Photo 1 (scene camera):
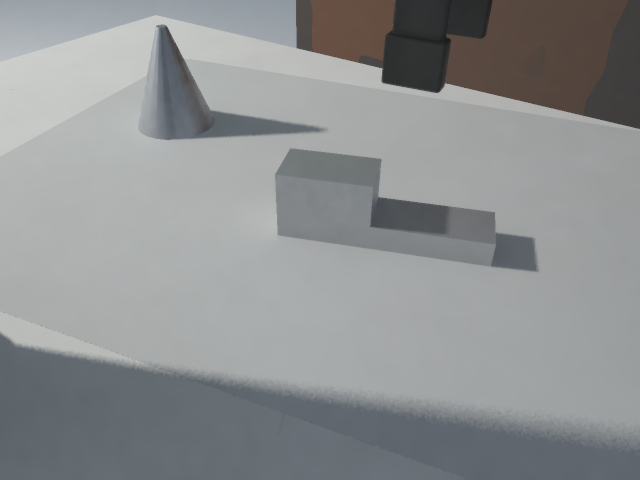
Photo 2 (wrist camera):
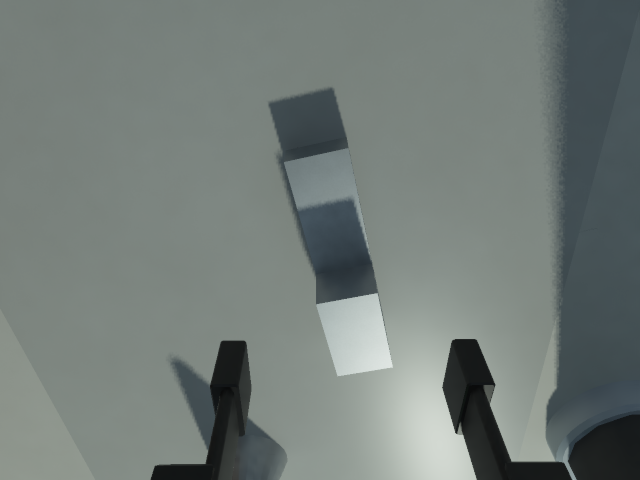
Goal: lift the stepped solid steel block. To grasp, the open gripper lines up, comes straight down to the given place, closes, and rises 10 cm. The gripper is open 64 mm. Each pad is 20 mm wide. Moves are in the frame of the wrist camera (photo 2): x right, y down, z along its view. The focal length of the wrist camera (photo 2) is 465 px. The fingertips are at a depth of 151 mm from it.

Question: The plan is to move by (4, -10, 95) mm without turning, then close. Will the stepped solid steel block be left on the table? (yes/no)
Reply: no

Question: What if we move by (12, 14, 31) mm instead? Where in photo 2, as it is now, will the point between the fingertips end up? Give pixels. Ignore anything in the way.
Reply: (374, 378)

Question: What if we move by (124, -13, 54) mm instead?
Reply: (620, 302)

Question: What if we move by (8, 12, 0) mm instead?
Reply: (372, 401)
